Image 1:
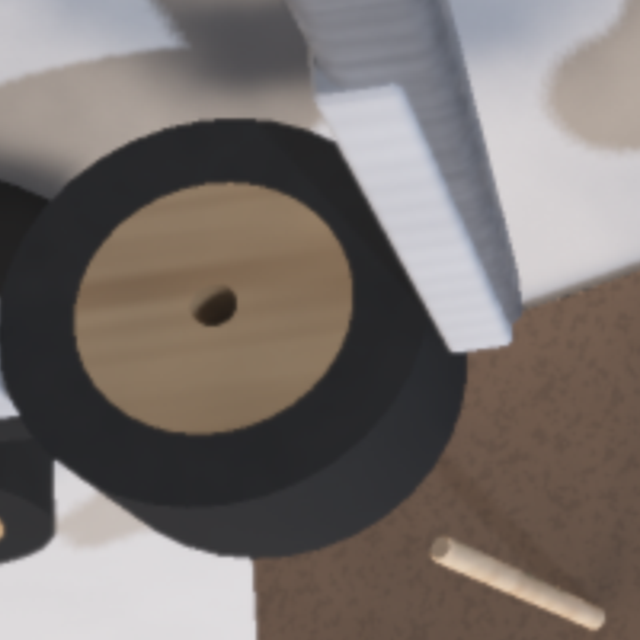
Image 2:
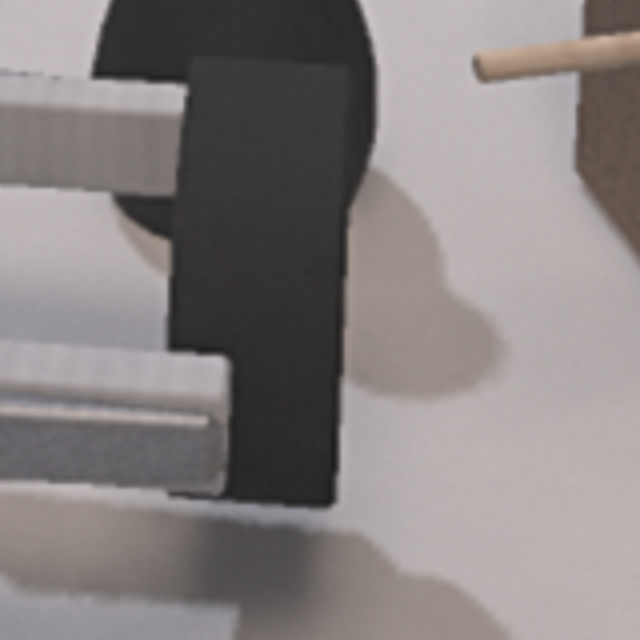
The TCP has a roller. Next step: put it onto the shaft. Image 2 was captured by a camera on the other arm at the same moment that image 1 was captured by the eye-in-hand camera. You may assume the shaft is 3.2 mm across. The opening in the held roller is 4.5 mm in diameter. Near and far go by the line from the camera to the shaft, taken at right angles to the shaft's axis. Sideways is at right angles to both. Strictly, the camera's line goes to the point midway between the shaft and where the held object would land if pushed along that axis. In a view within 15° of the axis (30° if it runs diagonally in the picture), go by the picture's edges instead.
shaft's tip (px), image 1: [440, 548]
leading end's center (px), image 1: [277, 379]
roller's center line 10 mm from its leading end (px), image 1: [239, 334]
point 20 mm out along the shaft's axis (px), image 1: [323, 495]
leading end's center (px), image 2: [346, 284]
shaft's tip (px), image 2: [476, 67]
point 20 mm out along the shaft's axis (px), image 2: [283, 90]
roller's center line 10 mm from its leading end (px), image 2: [243, 276]
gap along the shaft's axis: 16 mm
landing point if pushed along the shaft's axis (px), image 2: [499, 263]
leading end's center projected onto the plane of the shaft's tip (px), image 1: [369, 429]
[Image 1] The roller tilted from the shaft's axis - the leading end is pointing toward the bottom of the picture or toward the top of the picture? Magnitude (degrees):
11° down
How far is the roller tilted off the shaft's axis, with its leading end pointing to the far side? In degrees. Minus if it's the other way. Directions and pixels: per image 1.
16
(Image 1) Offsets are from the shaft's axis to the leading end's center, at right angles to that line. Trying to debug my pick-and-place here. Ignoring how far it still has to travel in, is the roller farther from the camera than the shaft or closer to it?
Farther
